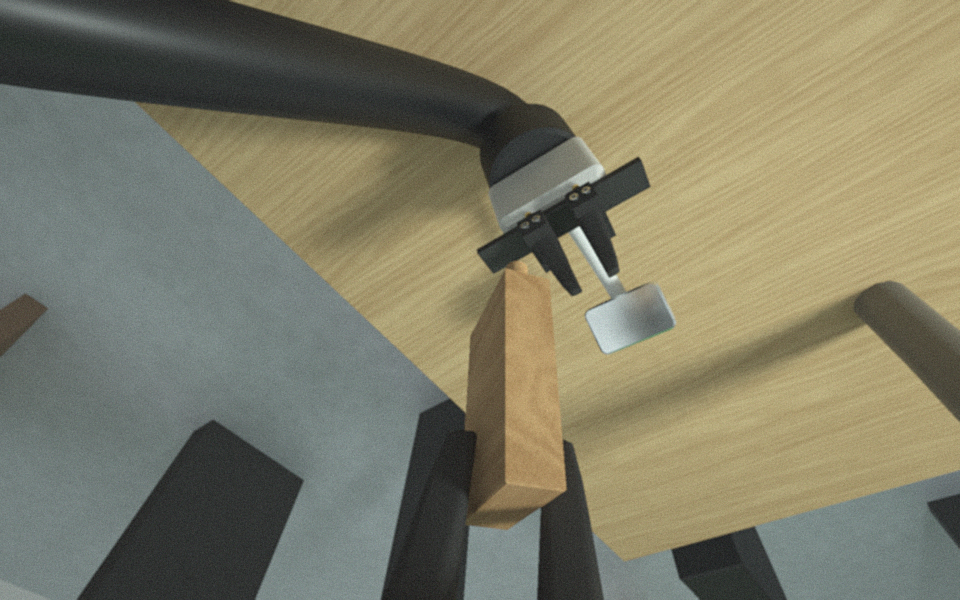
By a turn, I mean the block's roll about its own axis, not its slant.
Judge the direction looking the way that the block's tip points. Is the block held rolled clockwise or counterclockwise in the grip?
Clockwise
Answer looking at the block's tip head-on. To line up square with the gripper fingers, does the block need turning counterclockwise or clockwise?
Clockwise
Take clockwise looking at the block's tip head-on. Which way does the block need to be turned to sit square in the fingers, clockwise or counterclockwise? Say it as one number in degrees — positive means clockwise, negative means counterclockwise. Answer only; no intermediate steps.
22
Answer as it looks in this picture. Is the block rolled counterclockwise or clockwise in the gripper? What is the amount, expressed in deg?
22° clockwise
